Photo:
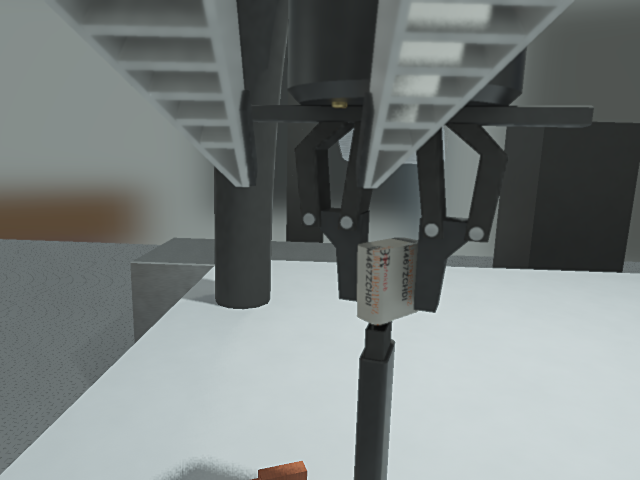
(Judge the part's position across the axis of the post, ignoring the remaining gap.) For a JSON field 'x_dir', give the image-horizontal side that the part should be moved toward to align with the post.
left

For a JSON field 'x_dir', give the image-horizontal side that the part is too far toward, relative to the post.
right

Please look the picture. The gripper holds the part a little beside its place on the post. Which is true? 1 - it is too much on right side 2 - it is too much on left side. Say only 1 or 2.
1

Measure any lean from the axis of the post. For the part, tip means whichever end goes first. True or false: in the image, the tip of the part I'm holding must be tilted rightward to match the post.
False

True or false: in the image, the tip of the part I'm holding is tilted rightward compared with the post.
True

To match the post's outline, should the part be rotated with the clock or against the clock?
against

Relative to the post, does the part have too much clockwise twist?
Yes.

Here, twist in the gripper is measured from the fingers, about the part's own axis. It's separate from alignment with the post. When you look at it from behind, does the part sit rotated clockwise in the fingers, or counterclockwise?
clockwise

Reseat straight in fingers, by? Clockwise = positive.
-31°

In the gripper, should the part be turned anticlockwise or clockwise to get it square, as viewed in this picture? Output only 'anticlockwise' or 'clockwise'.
anticlockwise
